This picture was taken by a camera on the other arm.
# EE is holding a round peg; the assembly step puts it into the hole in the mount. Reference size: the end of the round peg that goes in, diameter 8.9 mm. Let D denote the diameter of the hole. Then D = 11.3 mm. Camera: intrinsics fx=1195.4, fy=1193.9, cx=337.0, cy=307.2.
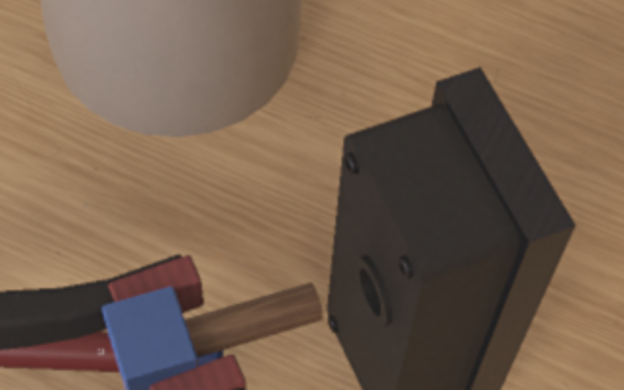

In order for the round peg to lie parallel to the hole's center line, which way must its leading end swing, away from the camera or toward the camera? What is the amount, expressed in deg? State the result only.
away, 1°
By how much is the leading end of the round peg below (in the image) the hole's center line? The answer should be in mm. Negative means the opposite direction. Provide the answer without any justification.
-2.3
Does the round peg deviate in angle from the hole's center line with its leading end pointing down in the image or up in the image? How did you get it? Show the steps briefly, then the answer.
Leading end at (316, 301)
30 mm back along its center line: (185, 340)
If it were straight, that would be at (188, 348)
The difference has a component of 9.1 px up in the image
At about 4.64 px/mm, that's 9.1 / 4.64 = 2.0 mm
Its rear end leans asin(2.0 / 30) = 4° that way, so its leading end points down in the image
So: down
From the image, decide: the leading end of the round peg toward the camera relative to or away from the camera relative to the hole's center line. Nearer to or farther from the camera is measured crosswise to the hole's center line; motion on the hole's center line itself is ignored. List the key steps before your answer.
Leading end at (316, 301), hole at (370, 292)
Gap along the axis ≈ 11.2 mm
Pushed straight in, it lands at (362, 284)
Its miss has a component of 4.5 px away from the camera
Scale that way ≈ 1.14 px/mm
Offset = 4.5 / 1.14 = 3.9 mm
So: away
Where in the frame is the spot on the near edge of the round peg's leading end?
(319, 300)
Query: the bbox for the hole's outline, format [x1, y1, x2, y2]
[359, 268, 381, 316]
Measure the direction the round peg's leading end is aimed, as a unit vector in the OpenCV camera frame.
[0.94, -0.28, 0.20]
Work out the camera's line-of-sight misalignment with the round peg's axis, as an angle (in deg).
79°
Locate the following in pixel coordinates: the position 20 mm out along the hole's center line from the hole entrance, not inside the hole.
(286, 323)
